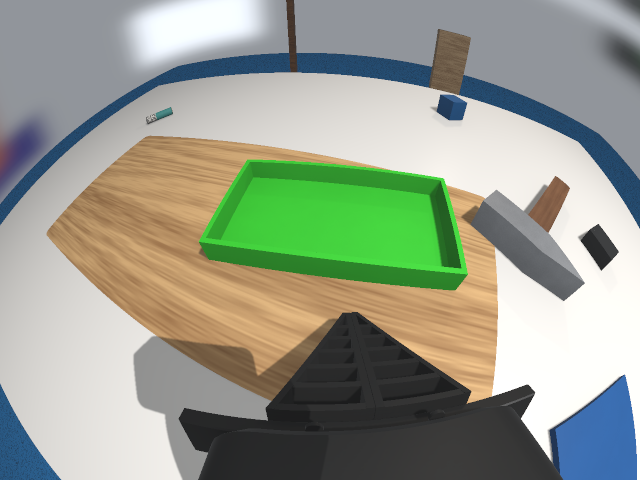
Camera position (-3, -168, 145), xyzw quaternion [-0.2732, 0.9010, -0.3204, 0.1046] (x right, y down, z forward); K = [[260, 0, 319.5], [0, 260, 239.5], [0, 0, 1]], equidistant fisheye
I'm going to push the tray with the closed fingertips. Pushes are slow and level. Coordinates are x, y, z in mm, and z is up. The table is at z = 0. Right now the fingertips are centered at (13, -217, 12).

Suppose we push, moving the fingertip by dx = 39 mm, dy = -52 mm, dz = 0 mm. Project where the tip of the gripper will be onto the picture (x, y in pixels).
(339, 232)

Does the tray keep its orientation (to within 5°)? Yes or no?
Yes
